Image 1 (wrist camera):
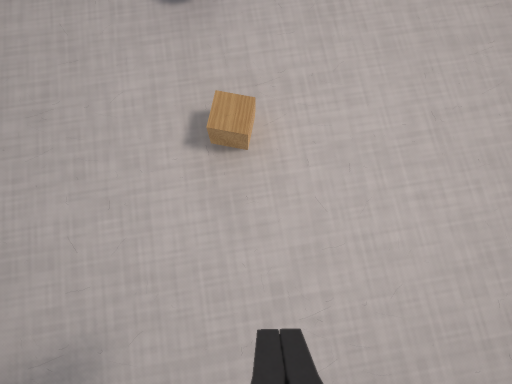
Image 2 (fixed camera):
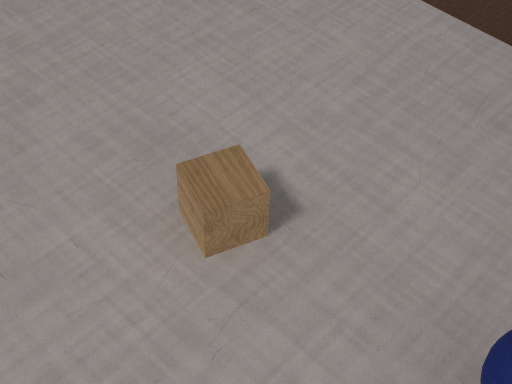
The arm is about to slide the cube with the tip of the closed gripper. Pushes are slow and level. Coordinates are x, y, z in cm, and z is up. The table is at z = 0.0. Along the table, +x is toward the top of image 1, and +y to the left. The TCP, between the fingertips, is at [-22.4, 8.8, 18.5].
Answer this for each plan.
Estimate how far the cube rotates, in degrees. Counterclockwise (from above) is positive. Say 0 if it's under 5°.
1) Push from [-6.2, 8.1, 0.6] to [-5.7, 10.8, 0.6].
0
